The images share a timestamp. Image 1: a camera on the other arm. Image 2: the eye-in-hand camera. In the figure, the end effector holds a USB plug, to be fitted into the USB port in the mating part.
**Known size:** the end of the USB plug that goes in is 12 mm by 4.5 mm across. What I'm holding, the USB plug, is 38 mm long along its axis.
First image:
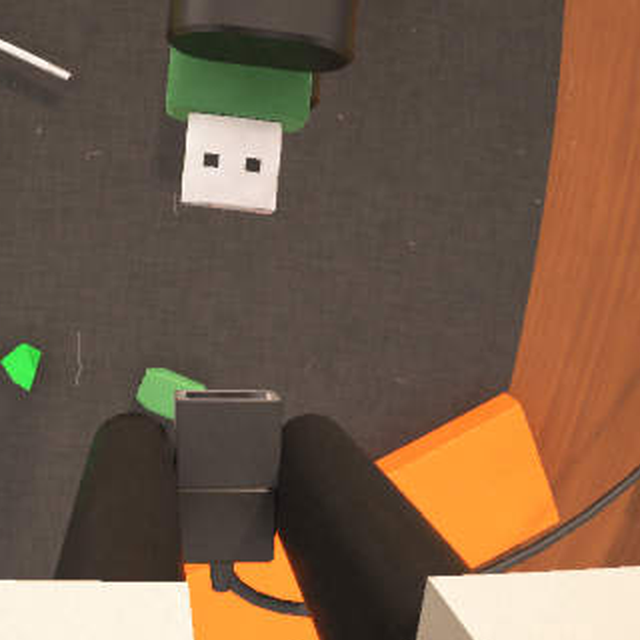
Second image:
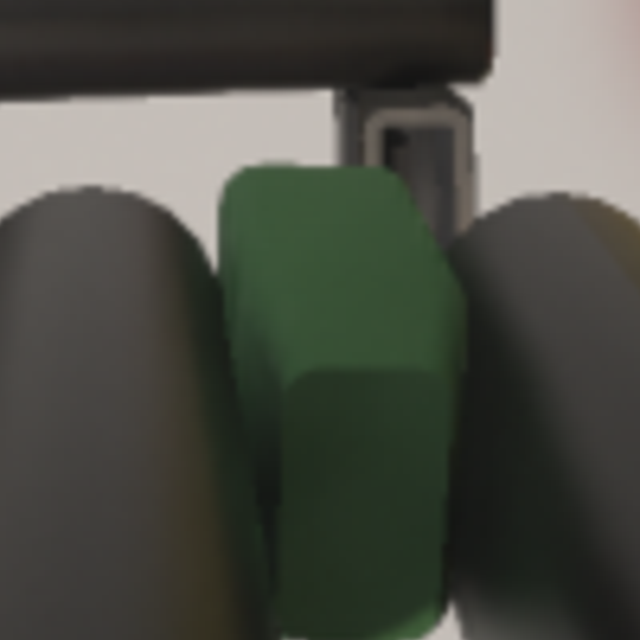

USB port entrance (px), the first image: x=227, y=395
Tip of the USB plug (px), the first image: x=227, y=207
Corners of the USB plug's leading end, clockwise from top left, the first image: x=180, y=201, x=275, y=211, x=271, y=214, x=180, y=204
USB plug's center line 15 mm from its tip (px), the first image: x=237, y=97
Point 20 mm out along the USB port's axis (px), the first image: x=230, y=260
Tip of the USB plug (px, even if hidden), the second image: x=292, y=266
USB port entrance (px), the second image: x=419, y=214
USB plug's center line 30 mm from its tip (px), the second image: x=343, y=443
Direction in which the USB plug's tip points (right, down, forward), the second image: [0.00, -0.32, 0.95]
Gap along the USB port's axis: 27.1 mm
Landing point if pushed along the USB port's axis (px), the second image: x=271, y=197
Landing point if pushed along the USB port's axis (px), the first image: x=223, y=410
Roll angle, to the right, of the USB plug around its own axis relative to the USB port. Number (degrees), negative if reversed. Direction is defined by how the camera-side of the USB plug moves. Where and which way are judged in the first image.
-3
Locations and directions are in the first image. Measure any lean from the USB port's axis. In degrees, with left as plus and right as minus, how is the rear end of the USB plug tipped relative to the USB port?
-5°
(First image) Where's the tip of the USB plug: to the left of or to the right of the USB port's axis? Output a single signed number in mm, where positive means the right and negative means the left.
-0.5
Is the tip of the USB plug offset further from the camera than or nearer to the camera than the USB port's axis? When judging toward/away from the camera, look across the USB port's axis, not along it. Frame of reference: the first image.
Nearer
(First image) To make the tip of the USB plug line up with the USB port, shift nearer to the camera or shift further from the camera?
Further
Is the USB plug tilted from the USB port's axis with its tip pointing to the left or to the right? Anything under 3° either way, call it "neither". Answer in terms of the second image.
neither
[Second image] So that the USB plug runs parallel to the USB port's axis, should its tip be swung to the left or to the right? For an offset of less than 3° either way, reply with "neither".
neither
